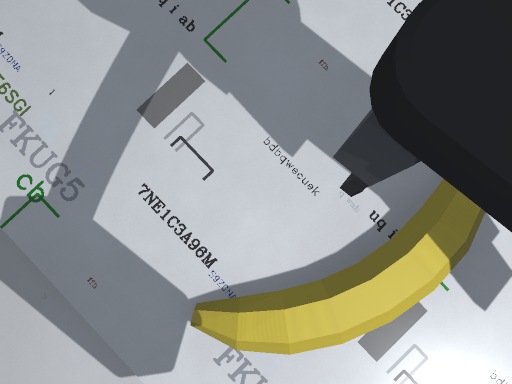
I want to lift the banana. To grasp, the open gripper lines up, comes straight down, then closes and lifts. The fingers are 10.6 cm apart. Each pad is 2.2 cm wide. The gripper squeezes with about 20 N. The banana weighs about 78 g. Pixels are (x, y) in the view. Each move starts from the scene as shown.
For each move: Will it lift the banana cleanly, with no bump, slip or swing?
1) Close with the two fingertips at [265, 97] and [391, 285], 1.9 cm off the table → No
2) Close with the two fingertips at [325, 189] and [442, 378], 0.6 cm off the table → Yes
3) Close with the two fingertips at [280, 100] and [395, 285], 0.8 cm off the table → No
